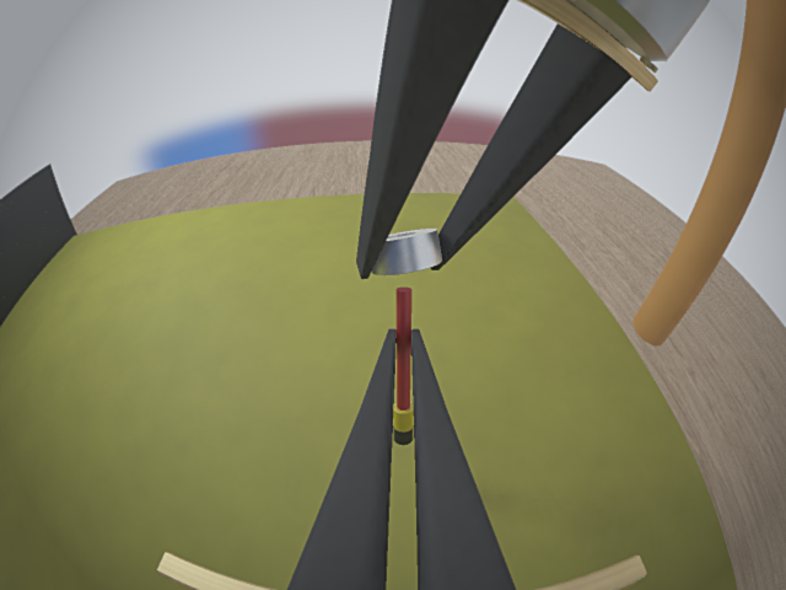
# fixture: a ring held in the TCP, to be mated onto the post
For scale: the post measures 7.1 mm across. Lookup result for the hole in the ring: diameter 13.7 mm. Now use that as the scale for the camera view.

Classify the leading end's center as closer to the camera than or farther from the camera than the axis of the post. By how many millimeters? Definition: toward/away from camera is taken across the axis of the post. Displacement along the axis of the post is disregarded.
farther, 2 mm

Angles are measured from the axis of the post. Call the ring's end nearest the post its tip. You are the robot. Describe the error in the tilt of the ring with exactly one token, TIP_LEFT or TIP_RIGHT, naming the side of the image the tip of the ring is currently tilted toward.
TIP_RIGHT

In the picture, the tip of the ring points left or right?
right

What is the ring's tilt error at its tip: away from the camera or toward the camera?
The tip is off by 3° toward the camera.
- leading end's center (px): (406, 265)
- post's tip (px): (404, 289)
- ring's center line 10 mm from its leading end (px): (402, 243)
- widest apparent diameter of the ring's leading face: 72 px
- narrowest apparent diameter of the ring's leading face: 13 px
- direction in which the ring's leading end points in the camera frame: [0.18, 0.95, 0.26]
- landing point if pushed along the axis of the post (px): (406, 288)
